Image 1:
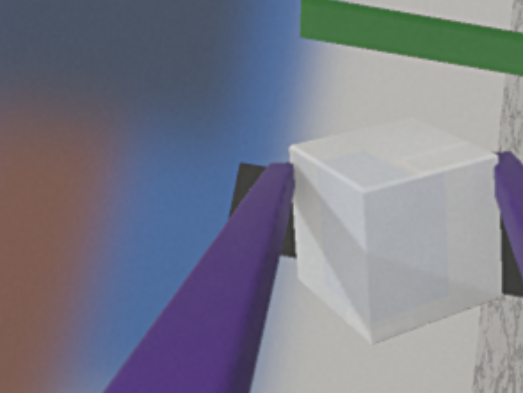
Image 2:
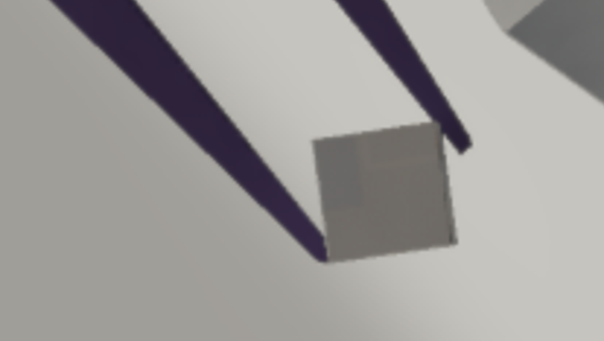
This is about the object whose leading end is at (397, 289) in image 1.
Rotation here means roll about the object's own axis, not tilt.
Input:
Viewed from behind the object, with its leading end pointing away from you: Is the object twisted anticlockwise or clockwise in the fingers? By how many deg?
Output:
anticlockwise, 31°
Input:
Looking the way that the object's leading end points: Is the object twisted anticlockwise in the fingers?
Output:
yes
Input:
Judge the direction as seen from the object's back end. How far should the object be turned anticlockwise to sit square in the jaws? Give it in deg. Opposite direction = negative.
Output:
-31
